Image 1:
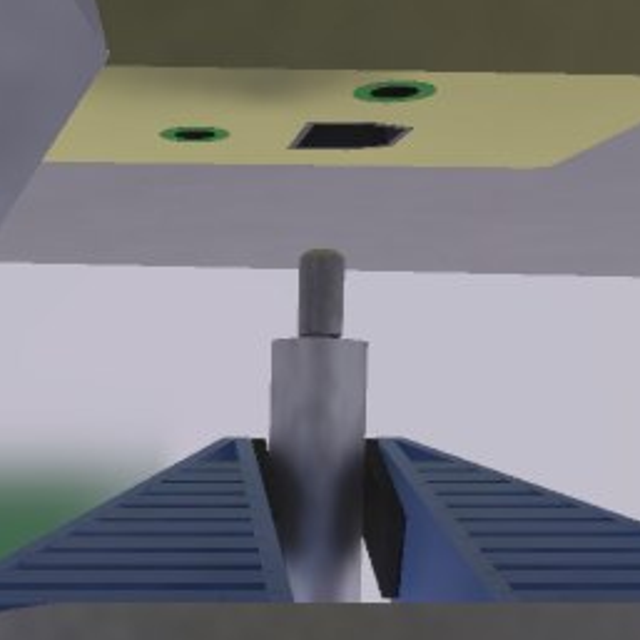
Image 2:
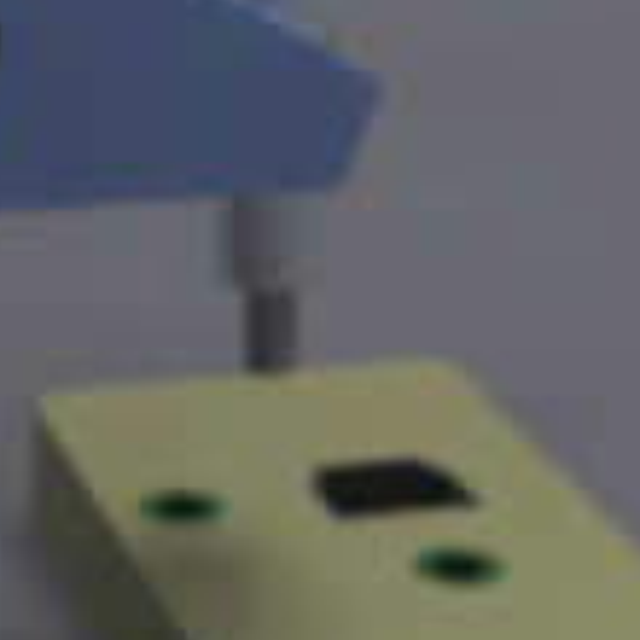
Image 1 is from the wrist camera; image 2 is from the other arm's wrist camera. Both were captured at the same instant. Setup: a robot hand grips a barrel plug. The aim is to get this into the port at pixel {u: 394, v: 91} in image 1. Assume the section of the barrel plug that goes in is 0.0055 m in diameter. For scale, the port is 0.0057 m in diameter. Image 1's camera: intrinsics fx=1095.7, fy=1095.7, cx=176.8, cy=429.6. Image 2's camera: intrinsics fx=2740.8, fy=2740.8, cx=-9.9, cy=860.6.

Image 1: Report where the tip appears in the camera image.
(322, 251)
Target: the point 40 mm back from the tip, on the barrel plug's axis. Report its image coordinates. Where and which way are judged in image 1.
(313, 579)
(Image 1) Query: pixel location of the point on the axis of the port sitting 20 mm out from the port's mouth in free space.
(392, 266)
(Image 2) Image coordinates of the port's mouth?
(182, 507)
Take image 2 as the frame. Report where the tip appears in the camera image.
(269, 371)
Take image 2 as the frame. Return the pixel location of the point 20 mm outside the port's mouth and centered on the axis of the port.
(188, 332)
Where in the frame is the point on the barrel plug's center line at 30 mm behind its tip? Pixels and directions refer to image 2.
(274, 85)
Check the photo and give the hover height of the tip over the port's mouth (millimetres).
17.6 mm
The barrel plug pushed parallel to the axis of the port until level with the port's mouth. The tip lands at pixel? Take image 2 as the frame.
(261, 527)
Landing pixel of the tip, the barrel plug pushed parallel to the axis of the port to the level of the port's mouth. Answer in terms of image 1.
(323, 105)
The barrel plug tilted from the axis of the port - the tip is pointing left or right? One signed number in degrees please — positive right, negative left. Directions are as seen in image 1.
1
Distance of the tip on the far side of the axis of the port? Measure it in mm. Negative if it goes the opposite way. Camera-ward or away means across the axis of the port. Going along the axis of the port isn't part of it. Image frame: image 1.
5.1
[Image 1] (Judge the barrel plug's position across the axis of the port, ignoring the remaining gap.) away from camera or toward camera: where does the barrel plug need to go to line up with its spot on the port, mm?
toward camera, 5.1 mm
